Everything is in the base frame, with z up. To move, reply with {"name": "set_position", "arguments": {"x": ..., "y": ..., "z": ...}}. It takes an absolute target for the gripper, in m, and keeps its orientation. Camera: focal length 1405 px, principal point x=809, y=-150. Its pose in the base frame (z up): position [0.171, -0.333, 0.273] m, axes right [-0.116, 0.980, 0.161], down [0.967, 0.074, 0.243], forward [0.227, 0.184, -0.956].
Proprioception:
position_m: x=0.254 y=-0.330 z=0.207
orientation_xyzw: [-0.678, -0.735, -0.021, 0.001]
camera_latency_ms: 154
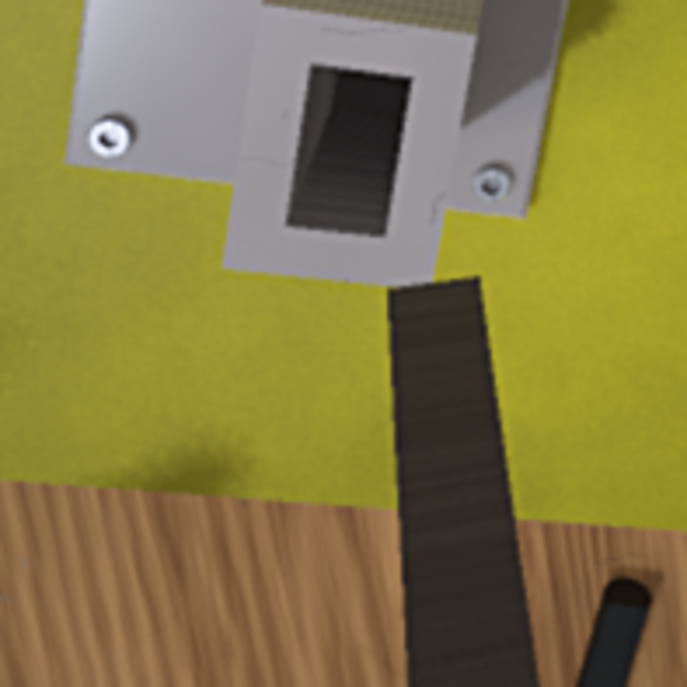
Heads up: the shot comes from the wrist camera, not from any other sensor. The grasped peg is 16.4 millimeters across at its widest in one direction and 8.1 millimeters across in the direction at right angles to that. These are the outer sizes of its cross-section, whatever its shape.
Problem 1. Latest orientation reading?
[-0.678, -0.735, -0.021, 0.001]

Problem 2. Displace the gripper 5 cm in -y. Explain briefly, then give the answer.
Now at x=0.254 y=-0.330 z=0.207
Move by x=0.000 y=-0.050 z=0.000
x: 0.254 + 0.000 = 0.254
y: -0.330 - 0.050 = -0.380
z: 0.207 + 0.000 = 0.207
So: {"name": "set_position", "arguments": {"x": 0.254, "y": -0.380, "z": 0.207}}

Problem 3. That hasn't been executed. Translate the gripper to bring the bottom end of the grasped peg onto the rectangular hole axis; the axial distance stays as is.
{"name": "set_position", "arguments": {"x": 0.245, "y": -0.341, "z": 0.207}}
